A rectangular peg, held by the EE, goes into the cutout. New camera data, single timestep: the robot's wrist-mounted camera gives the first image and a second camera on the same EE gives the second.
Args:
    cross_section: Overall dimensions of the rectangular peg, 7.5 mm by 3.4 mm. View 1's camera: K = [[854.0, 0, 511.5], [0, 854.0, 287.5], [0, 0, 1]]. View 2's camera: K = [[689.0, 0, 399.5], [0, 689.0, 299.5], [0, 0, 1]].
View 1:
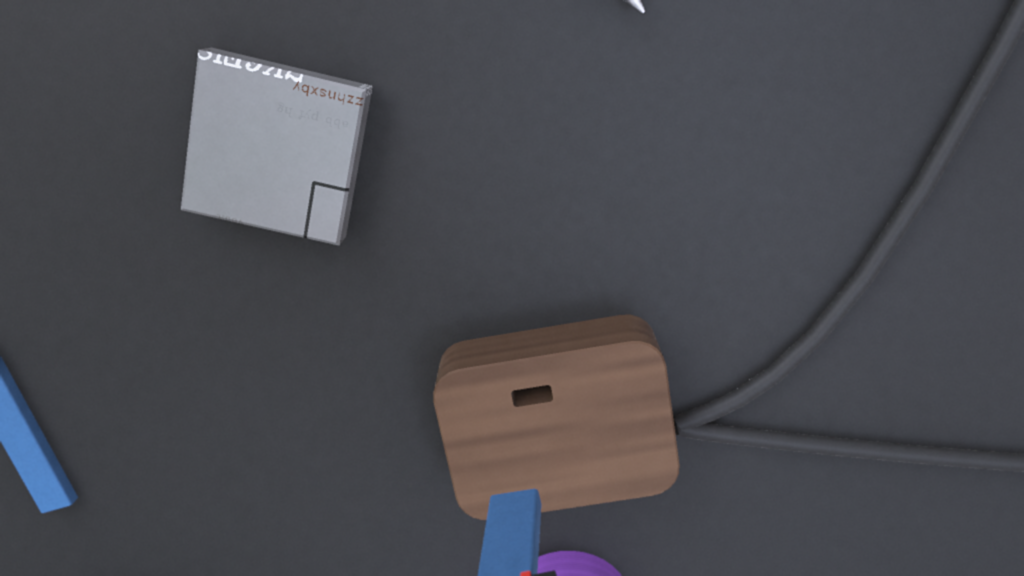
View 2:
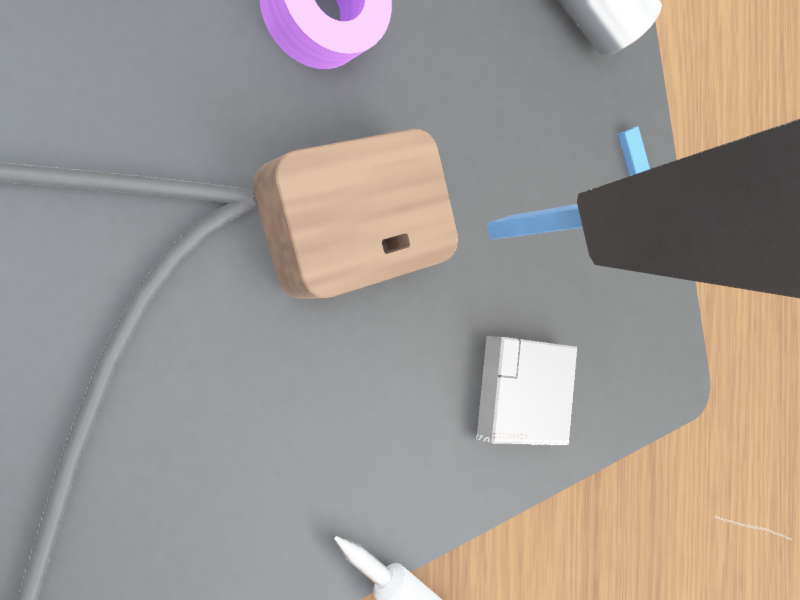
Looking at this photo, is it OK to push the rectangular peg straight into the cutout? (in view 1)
No. Tilt the rectangular peg's rear end 3° right, pivoting on its leading end. Twist it 2° clockwise, as seen from its rear end. Shift the rectangular peg 3.0 mm right. Then guide it straight in.
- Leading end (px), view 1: (515, 501)
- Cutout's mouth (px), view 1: (532, 396)
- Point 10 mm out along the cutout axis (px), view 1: (532, 420)
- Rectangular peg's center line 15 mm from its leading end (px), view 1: (508, 564)
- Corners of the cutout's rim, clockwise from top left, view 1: (510, 390), (550, 384), (553, 401), (513, 407)
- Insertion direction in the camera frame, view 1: [0.01, -0.32, 0.95]
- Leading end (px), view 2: (501, 227)
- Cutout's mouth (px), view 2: (396, 243)
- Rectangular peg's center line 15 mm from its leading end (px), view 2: (559, 218)
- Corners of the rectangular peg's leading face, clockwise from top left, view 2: (486, 223), (512, 214), (516, 230), (490, 240)
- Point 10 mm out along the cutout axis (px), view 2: (419, 240)
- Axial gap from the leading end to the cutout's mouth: 35.1 mm
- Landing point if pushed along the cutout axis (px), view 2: (406, 241)
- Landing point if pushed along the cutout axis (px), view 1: (516, 398)
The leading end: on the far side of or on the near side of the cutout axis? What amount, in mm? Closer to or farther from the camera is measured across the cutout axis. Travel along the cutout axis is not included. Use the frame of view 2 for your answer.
Far side, 3.0 mm
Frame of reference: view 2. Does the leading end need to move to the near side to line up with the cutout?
Yes
